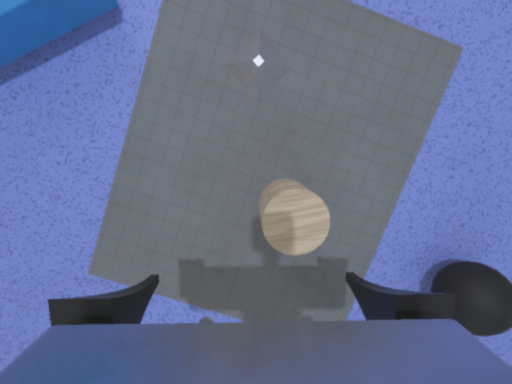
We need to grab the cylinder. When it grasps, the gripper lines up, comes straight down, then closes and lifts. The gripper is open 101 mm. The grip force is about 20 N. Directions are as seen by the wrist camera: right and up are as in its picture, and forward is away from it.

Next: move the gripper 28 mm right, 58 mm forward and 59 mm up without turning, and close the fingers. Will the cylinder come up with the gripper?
No.
